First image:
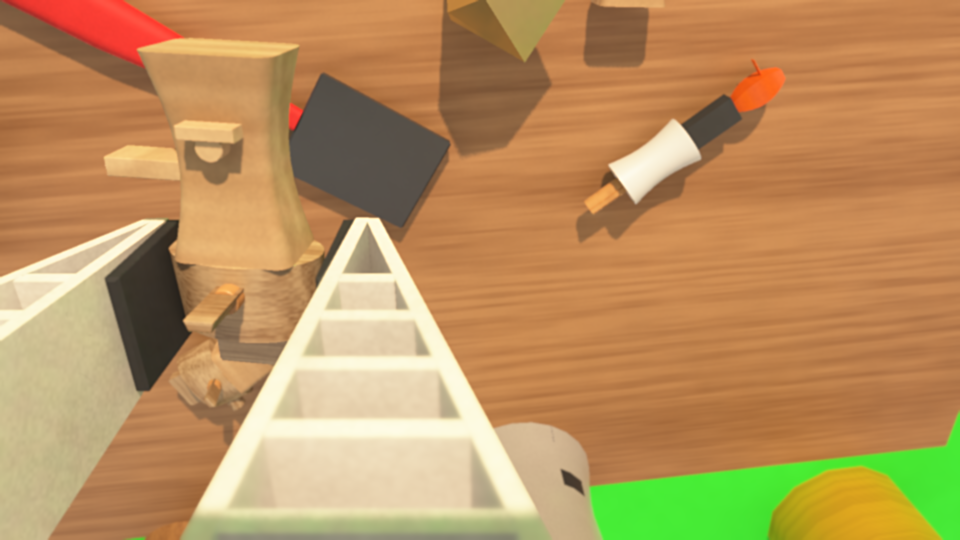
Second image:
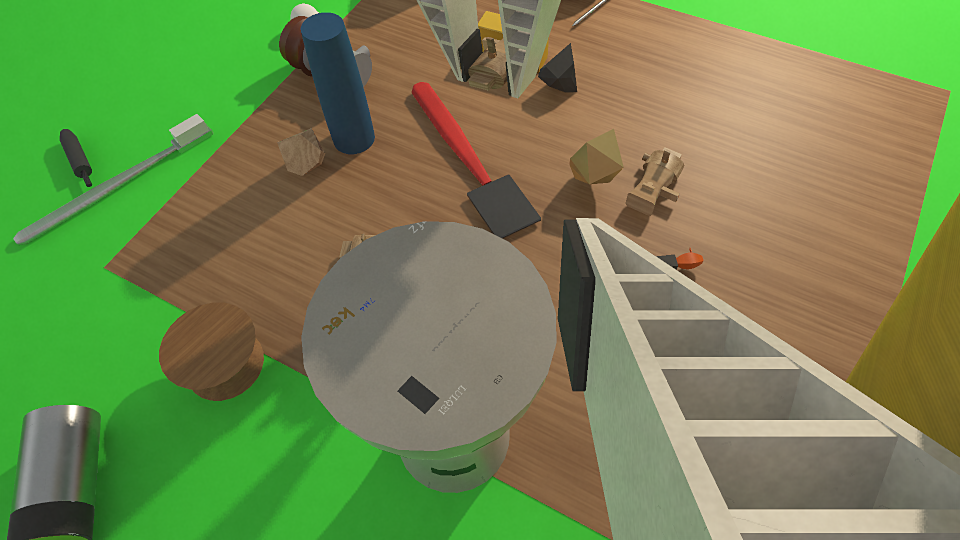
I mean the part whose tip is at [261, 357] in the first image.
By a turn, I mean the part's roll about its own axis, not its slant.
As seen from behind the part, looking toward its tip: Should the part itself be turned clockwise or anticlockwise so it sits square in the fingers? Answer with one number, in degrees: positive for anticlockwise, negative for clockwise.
5
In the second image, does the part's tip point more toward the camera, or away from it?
Toward
